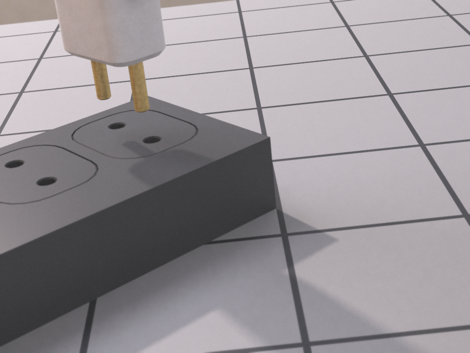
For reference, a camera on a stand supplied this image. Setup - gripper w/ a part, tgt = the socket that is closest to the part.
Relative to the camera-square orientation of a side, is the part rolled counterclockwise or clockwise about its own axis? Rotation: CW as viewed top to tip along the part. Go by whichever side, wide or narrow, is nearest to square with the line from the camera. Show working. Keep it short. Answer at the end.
Across its tip, its midline runs from (117, 106) to (128, 102)
Square to the camera, that would run from (115, 105) to (129, 103)
So it's rolled about 34° counterclockwise
Answer: counterclockwise
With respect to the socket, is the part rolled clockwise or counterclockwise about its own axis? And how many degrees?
2° counterclockwise
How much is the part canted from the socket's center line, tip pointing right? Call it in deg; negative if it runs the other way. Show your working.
Tip at (122, 104)
30 mm back along its center line: (106, 4)
If it were straight, that would be at (106, 4)
The difference has a component of 0.0 px left
At about 3.56 px/mm, that's 0.0 / 3.56 = 0.0 mm
Its top leans asin(0.0 / 30) = 0° that way
Answer: 0
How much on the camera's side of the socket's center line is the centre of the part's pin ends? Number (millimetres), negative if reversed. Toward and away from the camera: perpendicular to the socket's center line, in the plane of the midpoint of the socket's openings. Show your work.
Tip at (122, 104), socket at (134, 132)
Gap along the axis ≈ 11.2 mm
Pushed straight in, it lands at (128, 138)
Its miss has a component of 5.4 px closer to the camera
Scale that way ≈ 1.19 px/mm
Offset = 5.4 / 1.19 = 4.5 mm
Answer: +4.5
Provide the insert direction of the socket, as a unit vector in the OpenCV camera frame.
[0.10, 0.90, 0.42]
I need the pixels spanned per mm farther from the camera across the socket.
1.2
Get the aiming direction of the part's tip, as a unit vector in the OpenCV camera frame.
[0.10, 0.90, 0.42]
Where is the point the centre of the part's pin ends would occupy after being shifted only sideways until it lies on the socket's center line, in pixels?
(128, 98)
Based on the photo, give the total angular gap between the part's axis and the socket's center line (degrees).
0
